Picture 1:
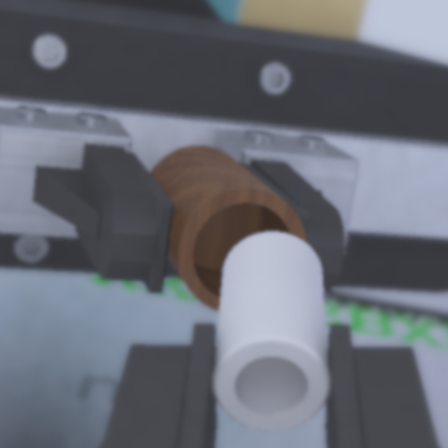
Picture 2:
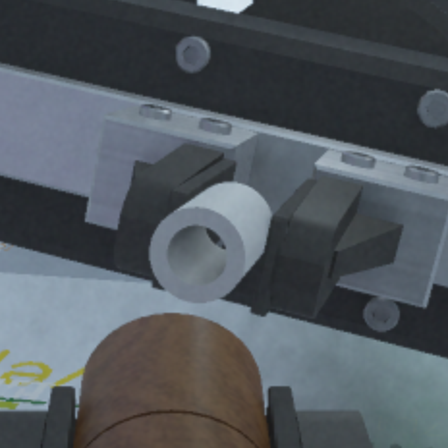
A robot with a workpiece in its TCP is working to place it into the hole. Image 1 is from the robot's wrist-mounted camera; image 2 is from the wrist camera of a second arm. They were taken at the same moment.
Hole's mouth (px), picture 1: (243,252)
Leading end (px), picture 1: (272,275)
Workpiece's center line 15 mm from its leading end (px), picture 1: (271,377)
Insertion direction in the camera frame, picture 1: [-0.28, -0.27, 0.92]
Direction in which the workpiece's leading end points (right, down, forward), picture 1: [0.00, -0.47, 0.88]
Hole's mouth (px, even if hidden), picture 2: (171,391)
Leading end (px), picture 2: (196,255)
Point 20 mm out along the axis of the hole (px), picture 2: (171,271)
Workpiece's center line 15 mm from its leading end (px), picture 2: (229,226)
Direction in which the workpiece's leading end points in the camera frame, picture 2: [-0.24, 0.25, -0.94]
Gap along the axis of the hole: 17.4 mm
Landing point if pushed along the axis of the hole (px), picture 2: (201,358)
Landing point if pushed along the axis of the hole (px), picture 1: (226,224)
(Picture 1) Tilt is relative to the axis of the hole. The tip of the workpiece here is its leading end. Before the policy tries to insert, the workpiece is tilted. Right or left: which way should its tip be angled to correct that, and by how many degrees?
Left, 16 degrees
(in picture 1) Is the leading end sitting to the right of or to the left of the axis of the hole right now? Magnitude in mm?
Left, 1.8 mm
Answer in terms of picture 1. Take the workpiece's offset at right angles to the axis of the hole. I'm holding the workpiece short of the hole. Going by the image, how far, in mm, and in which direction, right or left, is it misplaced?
1.8 mm, left
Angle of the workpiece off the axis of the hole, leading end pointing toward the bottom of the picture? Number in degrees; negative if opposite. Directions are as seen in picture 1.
-12
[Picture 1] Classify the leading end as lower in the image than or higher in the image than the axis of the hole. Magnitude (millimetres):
Higher, 3.2 mm
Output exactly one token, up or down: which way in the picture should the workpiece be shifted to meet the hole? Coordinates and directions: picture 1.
down
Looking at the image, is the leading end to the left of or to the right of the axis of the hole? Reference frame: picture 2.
Right
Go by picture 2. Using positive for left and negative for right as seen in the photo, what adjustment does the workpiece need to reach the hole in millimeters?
+2.3 mm
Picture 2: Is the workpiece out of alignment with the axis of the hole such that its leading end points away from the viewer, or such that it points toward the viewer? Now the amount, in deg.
Toward, 15 degrees
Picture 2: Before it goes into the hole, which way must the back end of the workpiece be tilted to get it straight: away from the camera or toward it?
The back end must be tilted 15° toward the camera.
